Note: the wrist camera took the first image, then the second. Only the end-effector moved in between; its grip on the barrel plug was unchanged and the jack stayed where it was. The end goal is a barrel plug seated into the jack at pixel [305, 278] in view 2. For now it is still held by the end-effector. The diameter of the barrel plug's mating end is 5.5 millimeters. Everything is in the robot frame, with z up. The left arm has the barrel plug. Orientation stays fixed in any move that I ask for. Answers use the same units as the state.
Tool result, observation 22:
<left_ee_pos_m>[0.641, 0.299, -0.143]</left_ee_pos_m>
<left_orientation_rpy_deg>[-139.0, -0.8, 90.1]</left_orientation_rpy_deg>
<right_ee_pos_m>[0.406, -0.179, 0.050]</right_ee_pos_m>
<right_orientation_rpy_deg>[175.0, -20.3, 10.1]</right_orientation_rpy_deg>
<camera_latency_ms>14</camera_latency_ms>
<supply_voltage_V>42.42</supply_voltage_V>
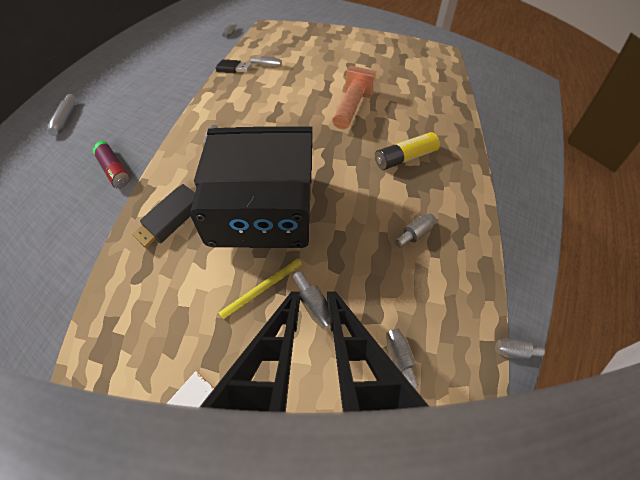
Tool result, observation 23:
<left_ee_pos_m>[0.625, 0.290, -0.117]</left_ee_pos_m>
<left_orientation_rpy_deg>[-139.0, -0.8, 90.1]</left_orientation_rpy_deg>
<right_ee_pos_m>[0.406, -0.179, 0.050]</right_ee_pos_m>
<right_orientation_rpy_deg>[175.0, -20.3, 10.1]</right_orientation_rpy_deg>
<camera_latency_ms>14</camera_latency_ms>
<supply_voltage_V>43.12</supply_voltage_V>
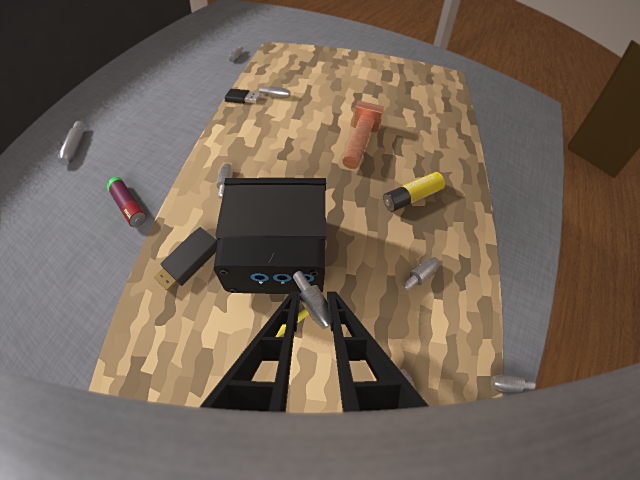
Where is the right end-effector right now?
[0.406, -0.179, 0.050]
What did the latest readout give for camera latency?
14 ms
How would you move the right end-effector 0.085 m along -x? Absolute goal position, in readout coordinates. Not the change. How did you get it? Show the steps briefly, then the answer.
Now at [0.406, -0.179, 0.050]
Move by [-0.085, 0.000, 0.000]
x: 0.406 - 0.085 = 0.321
y: -0.179 + 0.000 = -0.179
z: 0.050 + 0.000 = 0.050
=> [0.321, -0.179, 0.050]
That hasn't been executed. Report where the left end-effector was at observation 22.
[0.641, 0.299, -0.143]
